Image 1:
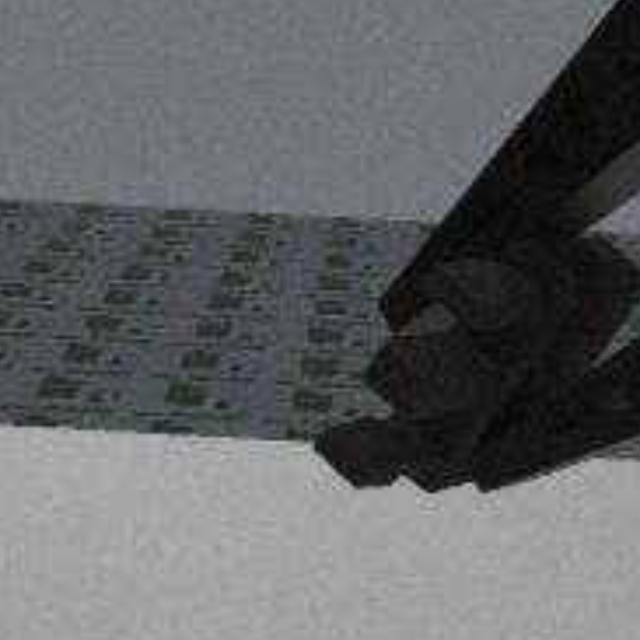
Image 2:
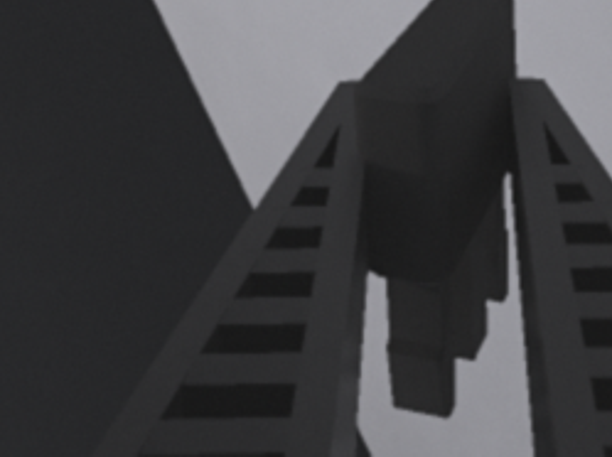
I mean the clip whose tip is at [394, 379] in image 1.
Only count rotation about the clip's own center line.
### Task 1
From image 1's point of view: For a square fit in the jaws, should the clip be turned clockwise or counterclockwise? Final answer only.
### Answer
Clockwise
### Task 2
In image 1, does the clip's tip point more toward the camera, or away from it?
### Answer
Toward
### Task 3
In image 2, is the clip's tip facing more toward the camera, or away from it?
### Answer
Away
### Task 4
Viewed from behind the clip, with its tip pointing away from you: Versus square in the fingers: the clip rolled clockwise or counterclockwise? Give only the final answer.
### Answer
Clockwise
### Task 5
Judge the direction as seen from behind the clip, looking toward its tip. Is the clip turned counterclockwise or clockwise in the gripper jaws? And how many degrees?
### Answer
20° clockwise
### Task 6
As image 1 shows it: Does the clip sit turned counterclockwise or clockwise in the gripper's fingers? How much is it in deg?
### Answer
20° counterclockwise
